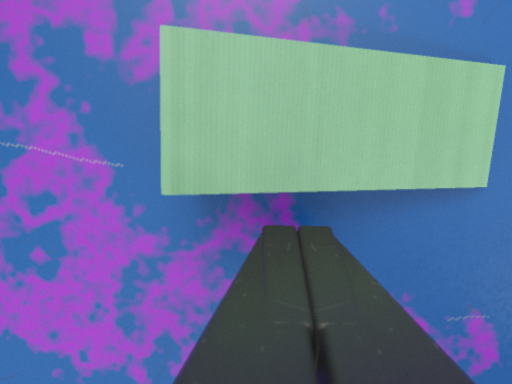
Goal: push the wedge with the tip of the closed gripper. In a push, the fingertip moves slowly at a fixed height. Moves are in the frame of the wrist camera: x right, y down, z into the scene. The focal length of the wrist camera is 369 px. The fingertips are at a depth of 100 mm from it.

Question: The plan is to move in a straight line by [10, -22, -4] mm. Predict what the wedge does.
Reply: It slides, and turns counterclockwise by about 5° (seen from above).
